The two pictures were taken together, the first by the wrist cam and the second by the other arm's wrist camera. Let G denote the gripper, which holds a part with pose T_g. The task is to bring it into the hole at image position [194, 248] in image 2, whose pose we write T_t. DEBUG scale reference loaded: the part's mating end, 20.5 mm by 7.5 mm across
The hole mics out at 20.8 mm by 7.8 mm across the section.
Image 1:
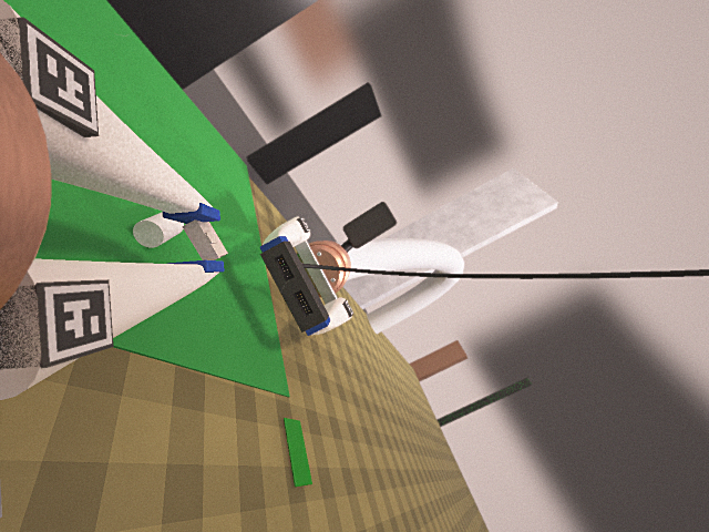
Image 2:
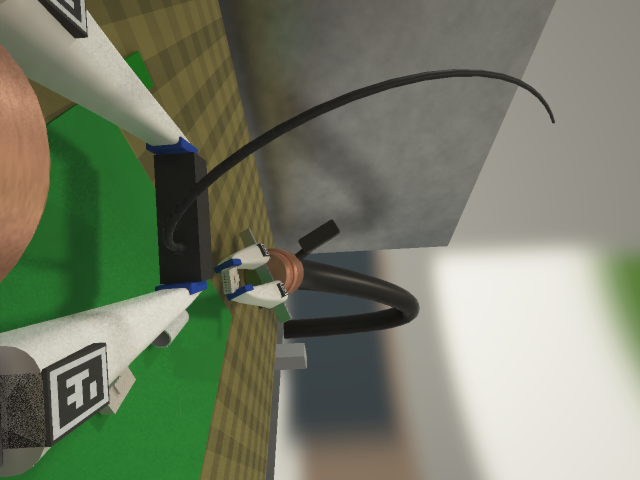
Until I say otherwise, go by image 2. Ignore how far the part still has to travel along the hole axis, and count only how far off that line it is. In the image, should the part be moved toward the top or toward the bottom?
Top
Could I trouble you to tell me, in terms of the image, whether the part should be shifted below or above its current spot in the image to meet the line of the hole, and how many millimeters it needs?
Above, 27.0 mm
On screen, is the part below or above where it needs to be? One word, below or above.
below
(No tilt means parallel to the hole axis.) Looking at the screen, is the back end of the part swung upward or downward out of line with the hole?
upward
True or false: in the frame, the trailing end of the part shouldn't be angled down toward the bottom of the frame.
False
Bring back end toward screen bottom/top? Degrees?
Toward screen bottom, 7°
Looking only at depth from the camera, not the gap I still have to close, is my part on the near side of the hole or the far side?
It's on the far side.
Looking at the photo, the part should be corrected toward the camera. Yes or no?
Yes
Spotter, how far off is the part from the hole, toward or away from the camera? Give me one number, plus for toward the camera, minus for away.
-10.1 mm
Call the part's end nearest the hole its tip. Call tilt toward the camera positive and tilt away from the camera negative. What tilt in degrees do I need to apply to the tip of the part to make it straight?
+5°
